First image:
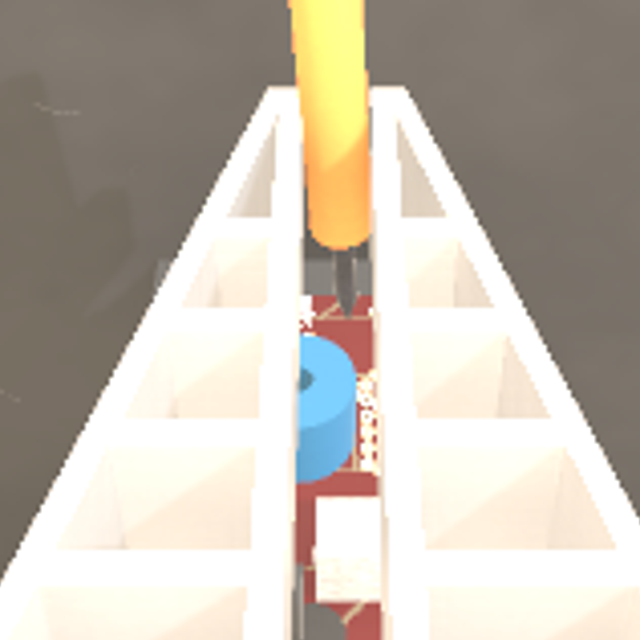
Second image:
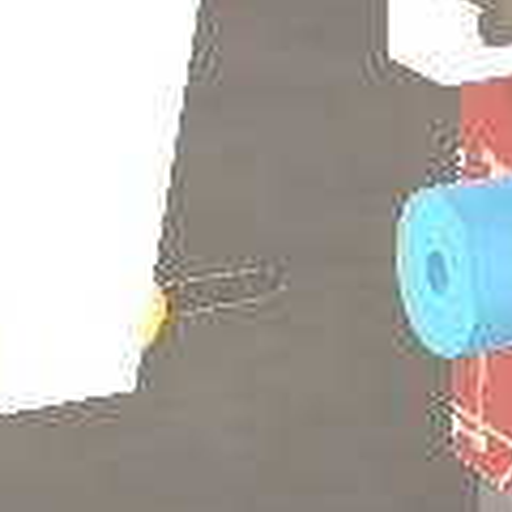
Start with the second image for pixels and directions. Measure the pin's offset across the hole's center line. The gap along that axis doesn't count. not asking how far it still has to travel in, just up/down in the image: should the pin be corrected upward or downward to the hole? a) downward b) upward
a
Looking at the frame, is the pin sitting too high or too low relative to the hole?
Too high
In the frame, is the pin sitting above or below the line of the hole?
Above
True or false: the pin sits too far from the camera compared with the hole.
True
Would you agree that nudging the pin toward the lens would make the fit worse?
No
